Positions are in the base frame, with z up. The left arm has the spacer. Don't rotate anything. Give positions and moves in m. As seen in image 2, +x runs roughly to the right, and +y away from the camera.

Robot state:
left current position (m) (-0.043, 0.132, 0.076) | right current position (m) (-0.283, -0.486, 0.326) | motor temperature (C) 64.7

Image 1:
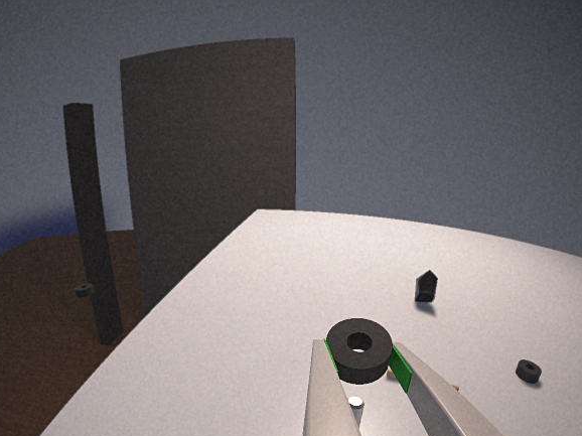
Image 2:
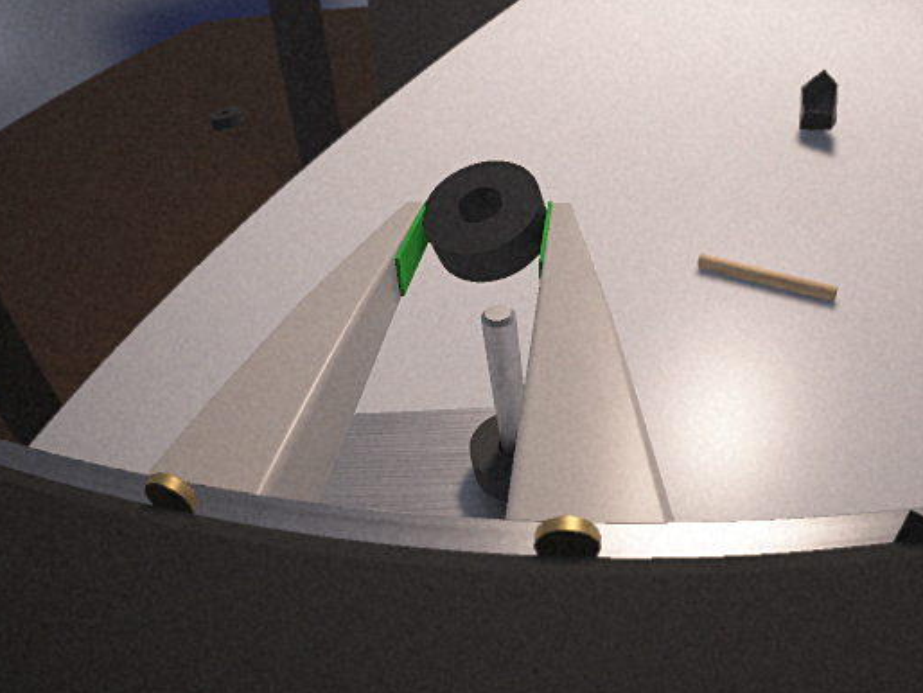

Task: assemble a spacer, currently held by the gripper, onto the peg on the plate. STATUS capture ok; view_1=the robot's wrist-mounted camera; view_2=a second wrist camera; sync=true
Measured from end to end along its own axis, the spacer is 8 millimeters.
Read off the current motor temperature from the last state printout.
64.7 C
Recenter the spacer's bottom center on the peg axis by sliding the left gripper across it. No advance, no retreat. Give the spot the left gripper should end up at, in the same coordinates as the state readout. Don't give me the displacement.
(-0.044, 0.127, 0.076)
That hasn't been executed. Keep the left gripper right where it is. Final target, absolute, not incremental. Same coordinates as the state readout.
(-0.043, 0.132, 0.076)
